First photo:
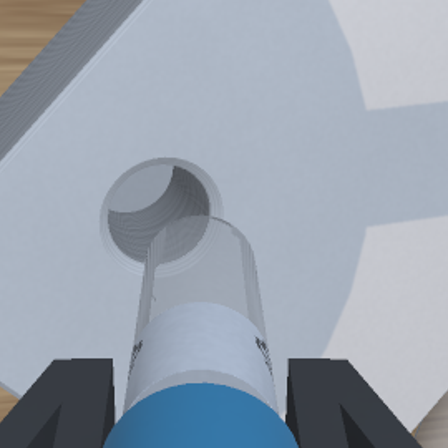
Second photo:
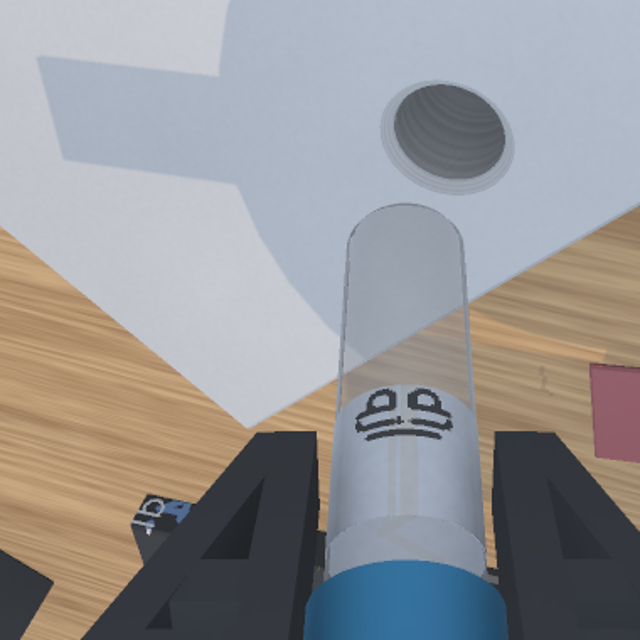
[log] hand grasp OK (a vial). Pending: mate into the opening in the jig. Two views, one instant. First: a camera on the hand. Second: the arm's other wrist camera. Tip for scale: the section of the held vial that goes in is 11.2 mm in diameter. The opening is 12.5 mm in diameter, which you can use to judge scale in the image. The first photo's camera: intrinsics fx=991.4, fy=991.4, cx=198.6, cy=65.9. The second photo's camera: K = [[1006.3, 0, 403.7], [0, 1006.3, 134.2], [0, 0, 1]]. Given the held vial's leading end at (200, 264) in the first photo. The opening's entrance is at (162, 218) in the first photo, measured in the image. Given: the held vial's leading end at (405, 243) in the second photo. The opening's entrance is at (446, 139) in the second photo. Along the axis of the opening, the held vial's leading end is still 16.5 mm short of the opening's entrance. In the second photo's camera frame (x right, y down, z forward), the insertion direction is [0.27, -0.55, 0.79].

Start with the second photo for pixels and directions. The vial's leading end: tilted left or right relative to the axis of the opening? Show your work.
Leading end at (405, 243)
30 mm back along its center line: (405, 524)
If it were straight, that would be at (295, 505)
The difference has a component of 108.6 px right
At about 13.88 px/mm, that's 108.6 / 13.88 = 7.8 mm
Its rear end leans asin(7.8 / 30) = 15° that way, so its leading end points left
=> Left
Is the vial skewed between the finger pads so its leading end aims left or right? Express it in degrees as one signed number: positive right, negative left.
0
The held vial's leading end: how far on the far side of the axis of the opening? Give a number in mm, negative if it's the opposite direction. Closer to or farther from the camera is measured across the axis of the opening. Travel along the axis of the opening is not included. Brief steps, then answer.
The second photo: leading end at (405, 243), opening at (446, 139)
The first photo: leading end at (200, 264), opening at (162, 218)
Let g be the gap along the axis, d the offset away from the second photo's camera, and s the offset to the right in the second photo
s ≈ 0.2 mm
In the second photo it looks 10.7 mm out along the axis: 0.6 g + 0.8 d = 10.7
In the first photo it looks 6.0 mm out along the axis: 0.41 g - 0.61 d - 0.68 s = 6.0
Solving: g = 16.5 mm, d = 1.0 mm
=> 1.0
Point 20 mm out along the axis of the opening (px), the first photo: (208, 288)
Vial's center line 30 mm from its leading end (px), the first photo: (200, 422)
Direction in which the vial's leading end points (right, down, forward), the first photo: [0.00, -0.18, 0.98]
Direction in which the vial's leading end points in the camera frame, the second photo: [0.00, -0.59, 0.81]
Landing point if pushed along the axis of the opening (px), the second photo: (445, 147)
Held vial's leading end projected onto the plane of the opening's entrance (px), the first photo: (162, 210)
